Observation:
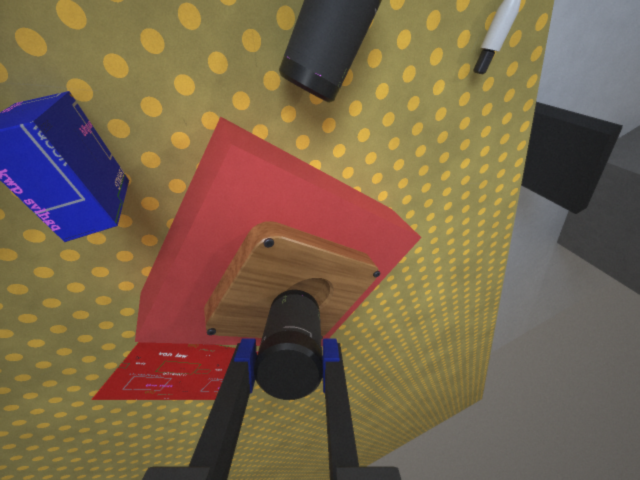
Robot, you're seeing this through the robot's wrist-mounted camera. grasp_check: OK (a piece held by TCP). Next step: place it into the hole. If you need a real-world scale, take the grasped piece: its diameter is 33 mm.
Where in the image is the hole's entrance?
(306, 299)
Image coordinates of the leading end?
(295, 310)
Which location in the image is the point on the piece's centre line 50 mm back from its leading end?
(289, 363)
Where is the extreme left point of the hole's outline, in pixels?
(281, 310)
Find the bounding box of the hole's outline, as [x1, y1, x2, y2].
[280, 280, 331, 316]
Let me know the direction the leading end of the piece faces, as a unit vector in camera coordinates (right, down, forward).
[0.00, -0.28, 0.96]
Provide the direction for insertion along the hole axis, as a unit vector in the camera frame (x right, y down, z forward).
[-0.35, -0.61, 0.71]
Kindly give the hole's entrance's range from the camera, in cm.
20.1 cm
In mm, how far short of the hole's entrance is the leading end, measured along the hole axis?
7.7 mm
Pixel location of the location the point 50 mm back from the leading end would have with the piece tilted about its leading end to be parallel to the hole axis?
(323, 382)
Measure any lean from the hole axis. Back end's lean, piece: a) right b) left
b
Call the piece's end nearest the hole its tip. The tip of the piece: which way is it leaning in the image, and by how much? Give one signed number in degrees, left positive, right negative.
-13°
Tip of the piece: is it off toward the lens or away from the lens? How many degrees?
Away from the lens, 29°
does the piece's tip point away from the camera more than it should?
yes
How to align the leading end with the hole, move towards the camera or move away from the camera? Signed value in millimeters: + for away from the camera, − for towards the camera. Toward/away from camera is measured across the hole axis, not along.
4.5
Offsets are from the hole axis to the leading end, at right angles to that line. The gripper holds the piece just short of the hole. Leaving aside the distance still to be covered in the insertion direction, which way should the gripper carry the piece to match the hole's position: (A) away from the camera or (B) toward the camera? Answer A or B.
A
